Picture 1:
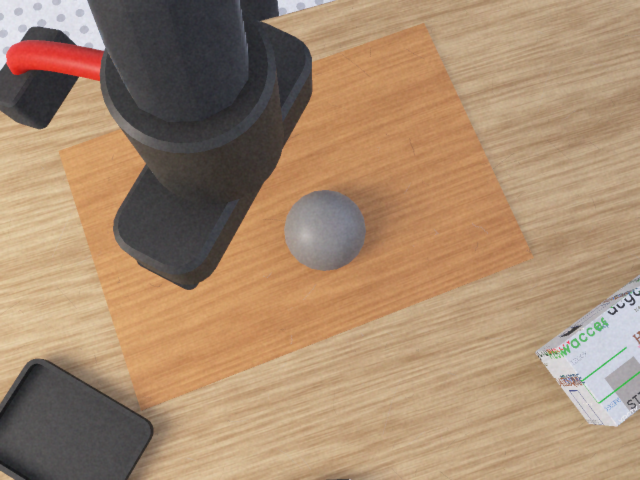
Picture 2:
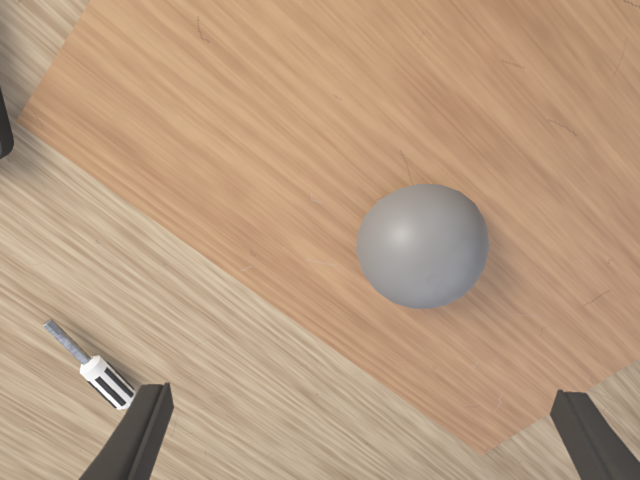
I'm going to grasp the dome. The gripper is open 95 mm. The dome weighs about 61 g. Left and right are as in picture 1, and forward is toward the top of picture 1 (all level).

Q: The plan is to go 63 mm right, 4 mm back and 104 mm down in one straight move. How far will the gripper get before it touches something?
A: All the way
